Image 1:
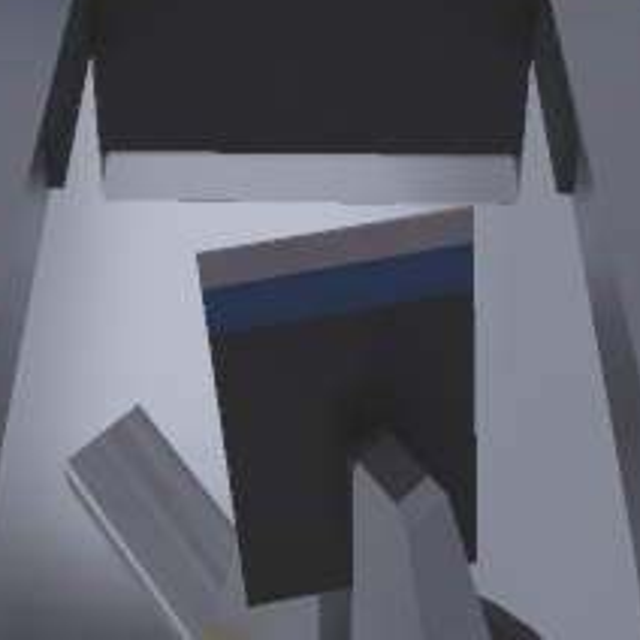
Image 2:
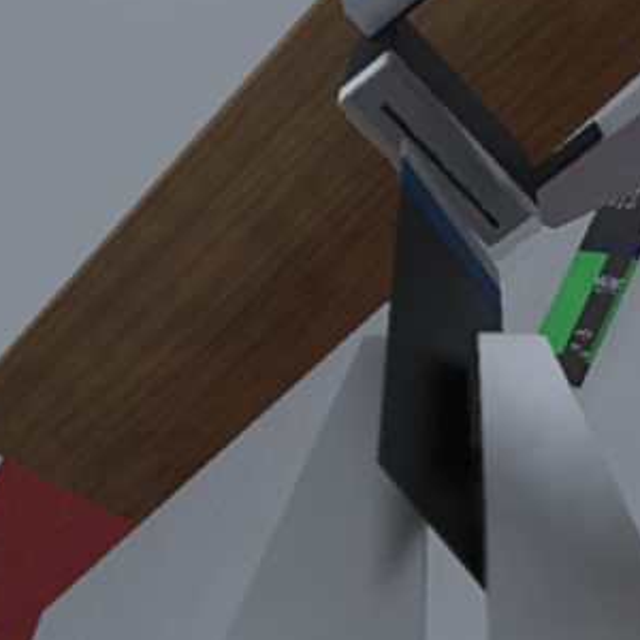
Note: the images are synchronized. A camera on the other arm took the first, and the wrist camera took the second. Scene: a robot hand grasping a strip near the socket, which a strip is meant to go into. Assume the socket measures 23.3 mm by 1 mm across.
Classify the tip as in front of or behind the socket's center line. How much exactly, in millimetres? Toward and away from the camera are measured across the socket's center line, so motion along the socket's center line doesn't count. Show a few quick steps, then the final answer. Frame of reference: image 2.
Image 2: tip at [452, 207], socket at [441, 168]
Image 1: tip at [335, 231], socket at [310, 157]
Let g be the gap along the axis, d the offset away from image 2's camera, and s the offset to the right in image 2
s ≈ 1.4 mm
In image 2 it looks 4.9 mm out along the axis: 0.43 g + 0.9 d - 0.01 s = 4.9
In image 1 it looks 5.5 mm out along the axis: 0.68 g - 0.48 d + 0.56 s = 5.5
Solving: g = 8.1 mm, d = 1.6 mm
Final answer: 1.6 mm behind

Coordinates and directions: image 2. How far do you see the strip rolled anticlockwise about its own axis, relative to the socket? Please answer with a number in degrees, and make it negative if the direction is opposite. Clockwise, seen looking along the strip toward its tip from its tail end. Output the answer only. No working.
-9

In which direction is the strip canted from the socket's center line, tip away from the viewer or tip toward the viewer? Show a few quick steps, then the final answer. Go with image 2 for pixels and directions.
If it were straight, the strip would be seen about 28° from end-on
It's seen about 32° from end-on
Its tail end leans 32 - 28 = 4° away from the viewer, so its tip points toward the viewer
Final answer: Toward

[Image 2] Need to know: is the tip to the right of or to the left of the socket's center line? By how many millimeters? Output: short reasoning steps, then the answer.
Tip at [452, 207], socket at [441, 168]
Gap along the axis ≈ 8.1 mm
Pushed straight in, it lands at [451, 179]
Its miss has a component of 10.3 px to the right
Scale that way ≈ 7.53 px/mm
Offset = 10.3 / 7.53 = 1.4 mm
Final answer: 1.4 mm right

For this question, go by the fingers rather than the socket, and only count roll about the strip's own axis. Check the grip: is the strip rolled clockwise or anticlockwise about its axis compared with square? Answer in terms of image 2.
Anticlockwise
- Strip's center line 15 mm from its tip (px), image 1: [344, 346]
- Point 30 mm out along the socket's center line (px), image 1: [309, 408]
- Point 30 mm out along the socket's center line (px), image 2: [440, 290]
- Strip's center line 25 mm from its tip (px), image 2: [452, 337]
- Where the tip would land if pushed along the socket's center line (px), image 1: [336, 157]

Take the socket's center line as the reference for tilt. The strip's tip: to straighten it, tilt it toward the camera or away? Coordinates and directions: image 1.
Away, by 3°.

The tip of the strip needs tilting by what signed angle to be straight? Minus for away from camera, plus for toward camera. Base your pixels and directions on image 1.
-3°
